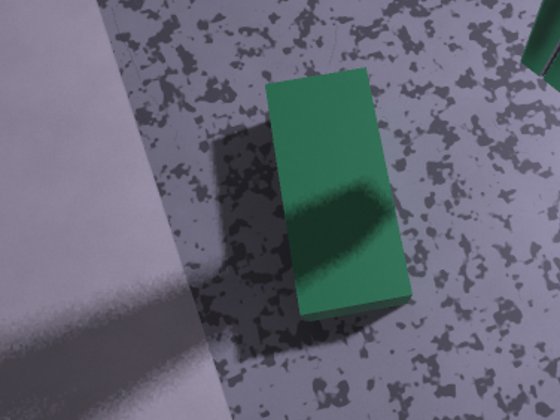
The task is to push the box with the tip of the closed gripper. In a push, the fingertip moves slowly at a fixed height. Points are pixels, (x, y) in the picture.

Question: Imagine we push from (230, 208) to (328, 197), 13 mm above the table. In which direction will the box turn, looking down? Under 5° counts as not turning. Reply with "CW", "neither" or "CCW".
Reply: neither
